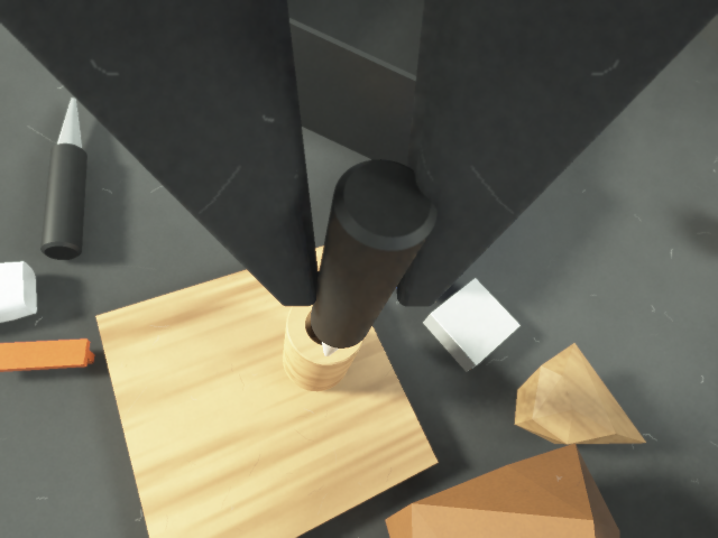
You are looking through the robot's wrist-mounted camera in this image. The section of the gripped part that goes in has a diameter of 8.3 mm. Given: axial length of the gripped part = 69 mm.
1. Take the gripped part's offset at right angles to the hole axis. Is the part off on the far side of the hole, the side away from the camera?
No
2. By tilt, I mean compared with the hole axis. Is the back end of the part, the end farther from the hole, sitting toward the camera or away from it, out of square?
Toward the camera
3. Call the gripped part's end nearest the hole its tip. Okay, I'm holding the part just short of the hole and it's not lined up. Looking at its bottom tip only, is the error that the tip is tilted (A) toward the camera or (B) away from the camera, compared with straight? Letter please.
B
